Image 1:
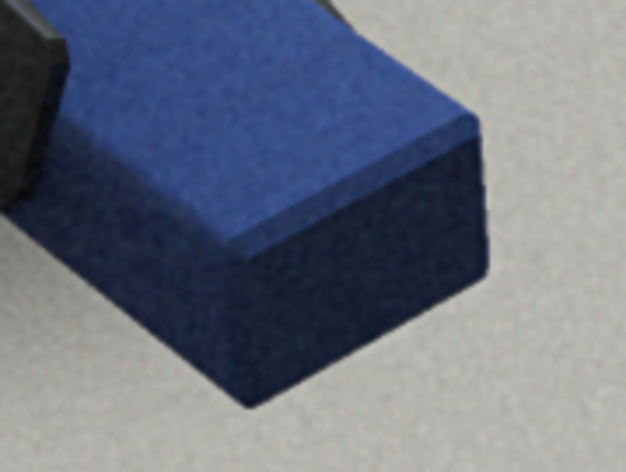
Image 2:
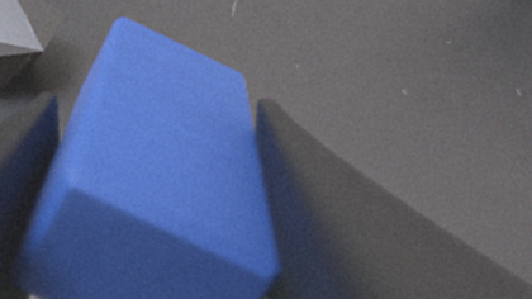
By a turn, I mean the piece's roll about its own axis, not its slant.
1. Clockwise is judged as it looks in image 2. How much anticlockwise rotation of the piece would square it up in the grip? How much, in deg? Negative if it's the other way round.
26
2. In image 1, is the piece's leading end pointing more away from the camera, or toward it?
toward
